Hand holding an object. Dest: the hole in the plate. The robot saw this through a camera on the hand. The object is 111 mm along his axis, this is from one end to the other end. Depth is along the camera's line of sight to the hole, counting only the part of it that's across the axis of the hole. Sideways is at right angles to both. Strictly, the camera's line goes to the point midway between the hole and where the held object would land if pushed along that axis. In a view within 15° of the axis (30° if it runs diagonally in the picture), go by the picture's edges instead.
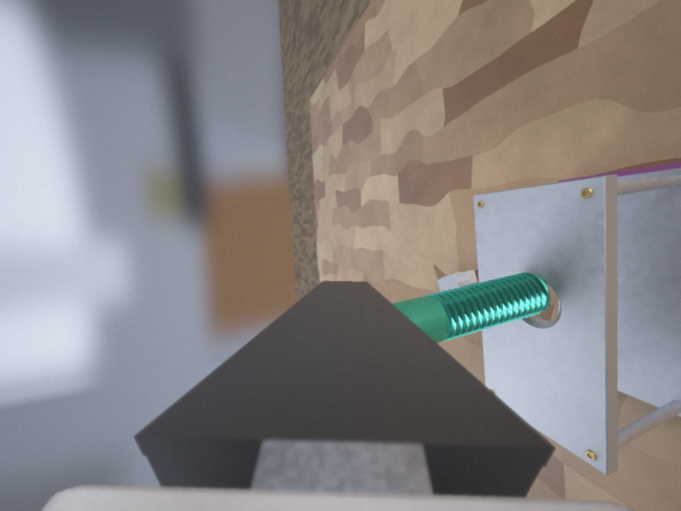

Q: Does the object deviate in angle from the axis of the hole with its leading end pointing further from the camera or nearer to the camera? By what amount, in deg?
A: nearer, 0.9°
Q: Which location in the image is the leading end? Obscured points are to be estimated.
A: (531,292)
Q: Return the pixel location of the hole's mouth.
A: (534,302)
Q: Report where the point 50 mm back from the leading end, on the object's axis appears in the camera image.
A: (442,315)
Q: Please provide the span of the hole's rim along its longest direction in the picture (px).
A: 49 px
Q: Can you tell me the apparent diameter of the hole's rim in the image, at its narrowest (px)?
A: 37 px
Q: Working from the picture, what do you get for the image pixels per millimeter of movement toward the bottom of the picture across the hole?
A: 2.3
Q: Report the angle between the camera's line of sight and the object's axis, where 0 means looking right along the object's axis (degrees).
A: 41.8°
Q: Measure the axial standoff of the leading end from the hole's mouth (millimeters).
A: 0.3 mm
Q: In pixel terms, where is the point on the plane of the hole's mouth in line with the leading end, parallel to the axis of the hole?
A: (531,292)
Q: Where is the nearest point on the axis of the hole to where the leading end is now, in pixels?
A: (533,302)
